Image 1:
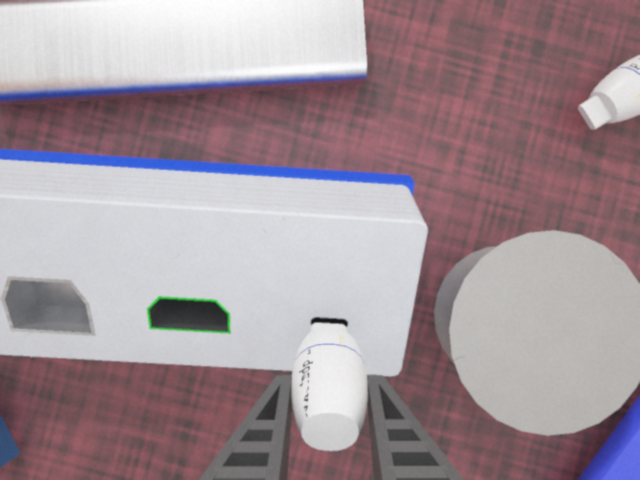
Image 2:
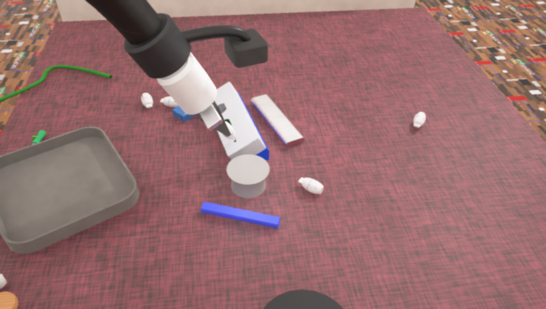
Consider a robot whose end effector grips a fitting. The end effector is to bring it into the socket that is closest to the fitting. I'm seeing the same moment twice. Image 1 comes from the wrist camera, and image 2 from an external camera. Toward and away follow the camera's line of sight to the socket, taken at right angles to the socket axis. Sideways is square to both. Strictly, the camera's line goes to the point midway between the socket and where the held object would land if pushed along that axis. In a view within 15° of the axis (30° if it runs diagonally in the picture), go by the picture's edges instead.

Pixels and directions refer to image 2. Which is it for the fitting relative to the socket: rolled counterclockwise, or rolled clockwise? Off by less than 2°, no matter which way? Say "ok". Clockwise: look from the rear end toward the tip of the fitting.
ok
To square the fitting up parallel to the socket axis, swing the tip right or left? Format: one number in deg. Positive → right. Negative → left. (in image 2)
0
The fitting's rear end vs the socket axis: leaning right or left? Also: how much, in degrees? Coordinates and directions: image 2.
0°
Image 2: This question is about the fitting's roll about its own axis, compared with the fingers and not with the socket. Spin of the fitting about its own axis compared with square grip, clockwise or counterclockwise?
Clockwise
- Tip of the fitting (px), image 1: [328, 327]
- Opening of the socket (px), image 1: [329, 323]
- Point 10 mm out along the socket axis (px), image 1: [329, 348]
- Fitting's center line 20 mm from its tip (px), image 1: [329, 385]
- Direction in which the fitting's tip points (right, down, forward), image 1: [0.01, -0.45, 0.89]
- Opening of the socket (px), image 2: [234, 139]
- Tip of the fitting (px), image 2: [233, 138]
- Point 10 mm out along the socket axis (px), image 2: [231, 135]
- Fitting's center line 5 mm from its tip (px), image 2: [232, 136]
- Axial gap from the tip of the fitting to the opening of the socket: 1.9 mm
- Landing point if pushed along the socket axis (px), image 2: [234, 139]
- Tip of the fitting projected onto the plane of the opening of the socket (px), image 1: [328, 323]
